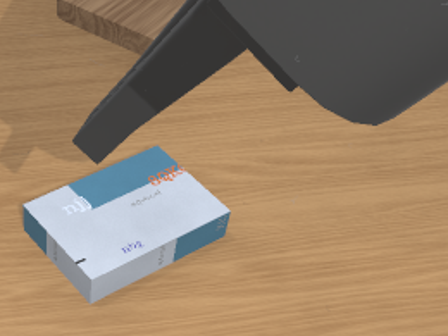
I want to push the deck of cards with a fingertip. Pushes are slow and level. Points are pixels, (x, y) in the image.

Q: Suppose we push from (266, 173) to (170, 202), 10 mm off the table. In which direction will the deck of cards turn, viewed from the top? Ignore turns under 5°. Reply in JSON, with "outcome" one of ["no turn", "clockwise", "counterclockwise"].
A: {"outcome": "no turn"}
